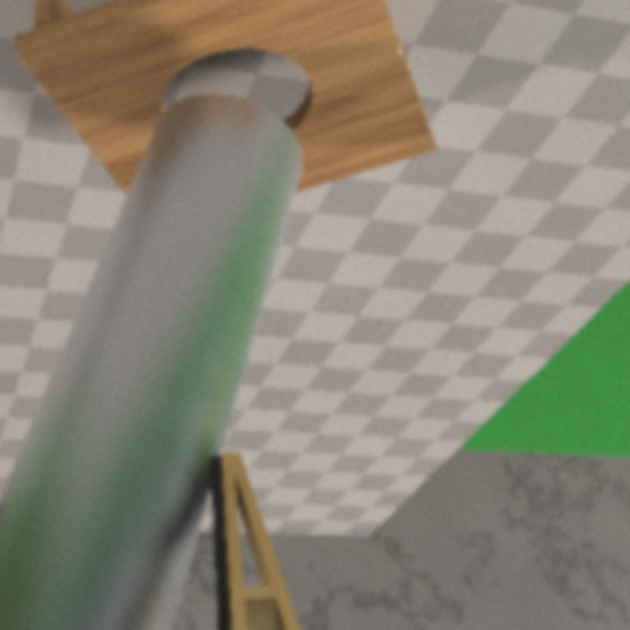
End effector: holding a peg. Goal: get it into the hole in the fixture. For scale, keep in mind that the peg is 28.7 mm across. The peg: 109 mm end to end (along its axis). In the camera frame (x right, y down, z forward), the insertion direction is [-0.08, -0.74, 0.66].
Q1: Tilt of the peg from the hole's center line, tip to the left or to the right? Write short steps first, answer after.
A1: Tip at (231, 140)
50 mm back along its center line: (151, 368)
If it were straight, that would be at (261, 379)
The difference has a component of 107.7 px to the left
At about 6.28 px/mm, that's 107.7 / 6.28 = 17.1 mm
Its tail end leans asin(17.1 / 50) = 20° that way, so its tip points to the right
Final answer: right
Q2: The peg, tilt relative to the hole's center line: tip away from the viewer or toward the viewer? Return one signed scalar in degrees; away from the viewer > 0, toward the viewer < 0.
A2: 3
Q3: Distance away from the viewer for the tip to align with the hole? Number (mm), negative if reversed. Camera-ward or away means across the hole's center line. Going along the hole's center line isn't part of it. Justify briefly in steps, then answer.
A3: Tip at (231, 140), hole at (237, 102)
Gap along the axis ≈ 9.8 mm
Pushed straight in, it lands at (227, 102)
Its miss has a component of 0.9 px toward the viewer
Scale that way ≈ 3.42 px/mm
Offset = 0.9 / 3.42 = 0.3 mm
Final answer: 0.3
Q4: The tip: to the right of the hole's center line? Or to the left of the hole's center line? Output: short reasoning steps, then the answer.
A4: Tip at (231, 140), hole at (237, 102)
Gap along the axis ≈ 9.8 mm
Pushed straight in, it lands at (227, 102)
Its miss has a component of 10.3 px to the left
Scale that way ≈ 5.09 px/mm
Offset = 10.3 / 5.09 = 2.0 mm
Final answer: left
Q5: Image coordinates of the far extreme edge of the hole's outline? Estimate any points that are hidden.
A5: (243, 150)
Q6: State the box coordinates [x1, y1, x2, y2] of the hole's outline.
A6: [161, 48, 312, 151]
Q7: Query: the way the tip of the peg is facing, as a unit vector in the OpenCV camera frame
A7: [0.27, -0.71, 0.65]
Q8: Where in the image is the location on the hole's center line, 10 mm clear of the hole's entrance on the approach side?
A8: (242, 140)
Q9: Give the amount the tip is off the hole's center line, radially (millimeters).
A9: 2.0 mm
